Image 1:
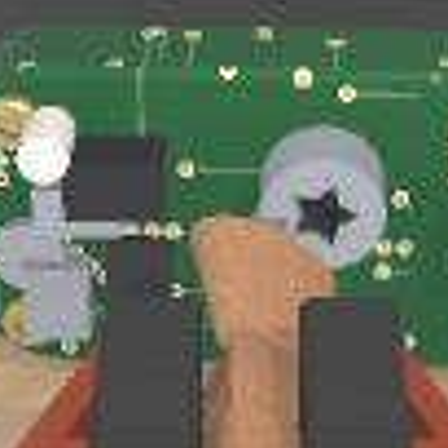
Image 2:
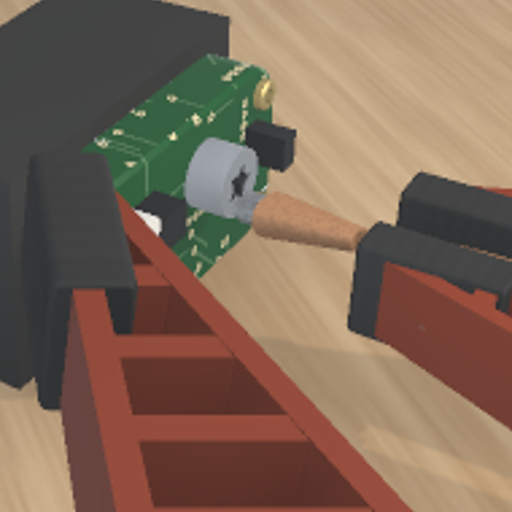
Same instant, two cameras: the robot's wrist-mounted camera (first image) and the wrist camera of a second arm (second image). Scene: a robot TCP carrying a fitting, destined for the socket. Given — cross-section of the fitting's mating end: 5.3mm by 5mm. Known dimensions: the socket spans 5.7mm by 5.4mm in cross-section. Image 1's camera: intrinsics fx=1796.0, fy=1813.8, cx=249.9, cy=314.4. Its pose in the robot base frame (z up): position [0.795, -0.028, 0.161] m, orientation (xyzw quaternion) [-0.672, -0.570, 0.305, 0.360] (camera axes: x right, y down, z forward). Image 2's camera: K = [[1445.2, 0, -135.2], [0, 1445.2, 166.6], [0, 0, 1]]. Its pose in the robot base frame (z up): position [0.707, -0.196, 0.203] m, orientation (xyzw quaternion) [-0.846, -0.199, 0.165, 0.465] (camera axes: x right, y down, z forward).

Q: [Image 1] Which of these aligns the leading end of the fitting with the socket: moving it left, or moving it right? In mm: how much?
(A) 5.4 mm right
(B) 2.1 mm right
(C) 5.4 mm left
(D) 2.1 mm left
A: A

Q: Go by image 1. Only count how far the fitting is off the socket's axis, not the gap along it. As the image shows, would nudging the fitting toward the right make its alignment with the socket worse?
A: No

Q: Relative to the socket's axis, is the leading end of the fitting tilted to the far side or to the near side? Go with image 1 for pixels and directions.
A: Far side

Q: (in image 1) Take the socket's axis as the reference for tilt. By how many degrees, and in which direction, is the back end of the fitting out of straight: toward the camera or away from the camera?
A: 2°, toward the camera

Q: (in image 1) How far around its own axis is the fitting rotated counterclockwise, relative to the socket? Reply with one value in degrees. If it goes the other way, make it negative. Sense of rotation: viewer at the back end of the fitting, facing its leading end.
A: -29

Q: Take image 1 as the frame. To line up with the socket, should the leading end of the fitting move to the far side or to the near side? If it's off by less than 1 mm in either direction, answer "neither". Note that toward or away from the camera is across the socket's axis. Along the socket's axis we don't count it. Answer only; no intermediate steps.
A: neither

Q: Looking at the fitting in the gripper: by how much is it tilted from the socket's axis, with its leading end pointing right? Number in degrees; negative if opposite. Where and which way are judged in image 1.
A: 0

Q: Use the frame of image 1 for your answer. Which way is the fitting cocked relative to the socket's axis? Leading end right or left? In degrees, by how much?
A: 0°
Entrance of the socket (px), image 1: (322, 215)
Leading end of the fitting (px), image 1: (265, 233)
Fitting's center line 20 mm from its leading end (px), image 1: (258, 349)
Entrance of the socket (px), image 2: (239, 183)
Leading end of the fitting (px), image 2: (240, 205)
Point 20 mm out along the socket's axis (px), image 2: (356, 220)
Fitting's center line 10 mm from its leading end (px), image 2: (298, 222)
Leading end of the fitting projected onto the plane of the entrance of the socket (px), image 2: (223, 199)
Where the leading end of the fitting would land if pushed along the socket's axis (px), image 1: (266, 216)
